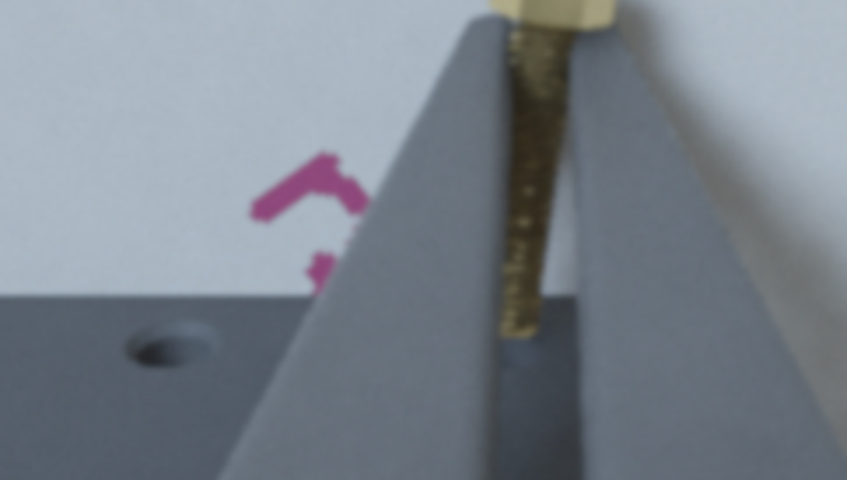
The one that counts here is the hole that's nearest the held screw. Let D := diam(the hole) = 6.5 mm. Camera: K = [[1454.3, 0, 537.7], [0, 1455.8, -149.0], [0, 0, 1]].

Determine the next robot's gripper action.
Swing the held screw's tail end 8 degrees left and 7 degrees towards the camera, pivoting on its tip. Then push it straight in.
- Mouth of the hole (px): (506, 344)
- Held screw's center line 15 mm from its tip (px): (528, 155)
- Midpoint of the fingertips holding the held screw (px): (540, 36)
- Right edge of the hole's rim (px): (543, 343)
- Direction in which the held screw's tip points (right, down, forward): [-0.14, 0.99, 0.03]
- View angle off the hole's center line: 62 degrees
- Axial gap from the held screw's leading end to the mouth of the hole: 1.7 mm
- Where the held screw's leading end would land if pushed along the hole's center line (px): (504, 344)
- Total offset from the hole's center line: 0.2 mm
